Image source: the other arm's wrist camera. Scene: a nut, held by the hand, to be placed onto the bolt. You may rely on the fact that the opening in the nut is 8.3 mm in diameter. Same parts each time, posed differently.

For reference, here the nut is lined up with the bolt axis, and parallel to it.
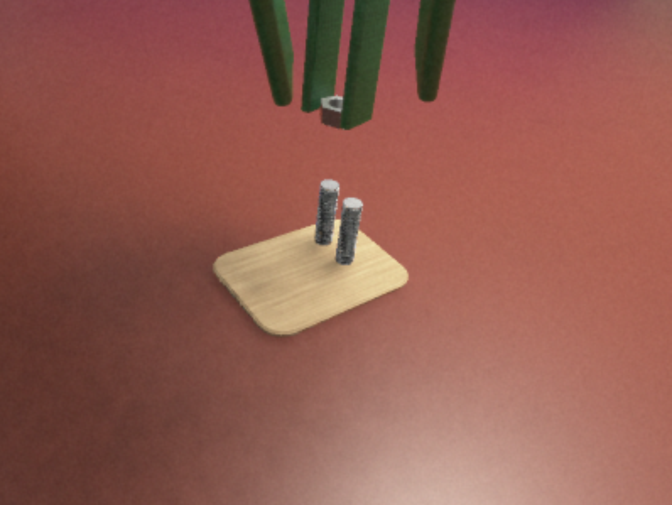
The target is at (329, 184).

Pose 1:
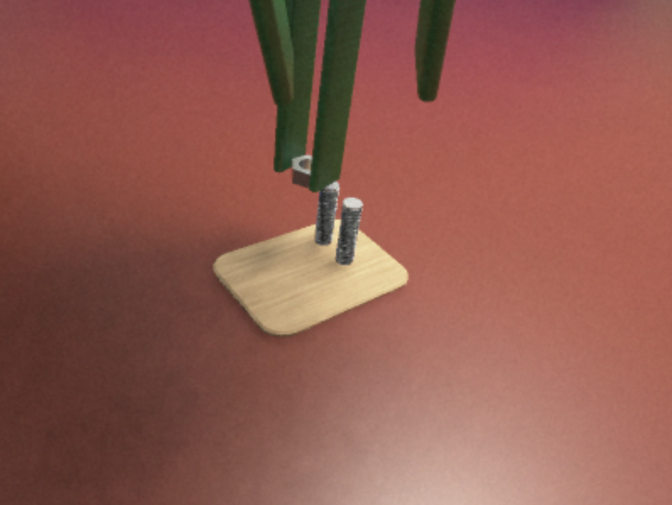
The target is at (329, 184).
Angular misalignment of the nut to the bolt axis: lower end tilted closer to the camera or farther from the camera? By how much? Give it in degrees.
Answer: farther, 2 deg
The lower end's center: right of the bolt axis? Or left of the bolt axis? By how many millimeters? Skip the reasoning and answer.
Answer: left, 9.0 mm
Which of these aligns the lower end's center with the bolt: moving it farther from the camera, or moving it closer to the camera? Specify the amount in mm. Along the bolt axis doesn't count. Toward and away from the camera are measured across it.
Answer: farther, 1.3 mm
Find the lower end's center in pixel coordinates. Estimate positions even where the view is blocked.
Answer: (307, 179)

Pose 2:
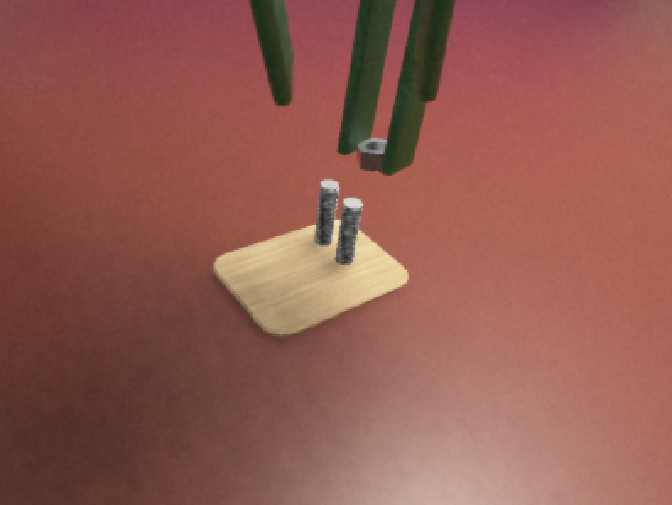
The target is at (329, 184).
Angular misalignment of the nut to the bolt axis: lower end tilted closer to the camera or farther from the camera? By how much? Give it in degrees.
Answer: closer, 5 deg
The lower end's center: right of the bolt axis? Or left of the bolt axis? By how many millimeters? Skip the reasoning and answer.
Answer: right, 16.3 mm
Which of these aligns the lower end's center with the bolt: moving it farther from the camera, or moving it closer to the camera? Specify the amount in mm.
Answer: farther, 21.1 mm
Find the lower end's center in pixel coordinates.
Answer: (376, 164)
